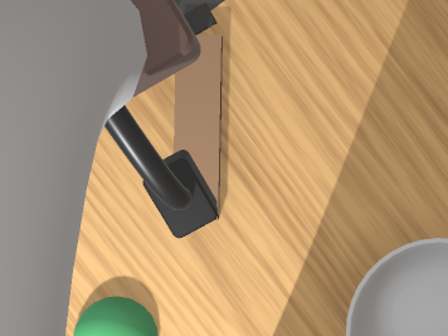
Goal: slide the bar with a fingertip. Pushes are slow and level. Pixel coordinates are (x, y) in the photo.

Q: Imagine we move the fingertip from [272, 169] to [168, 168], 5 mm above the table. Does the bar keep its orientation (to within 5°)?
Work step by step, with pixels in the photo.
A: In the photo, it goes mostly left.
The center of mass is at [197, 126].
The push's line passes below the center of mass.
Pushing left, below the center of mass, turns it clockwise.
Answer: No
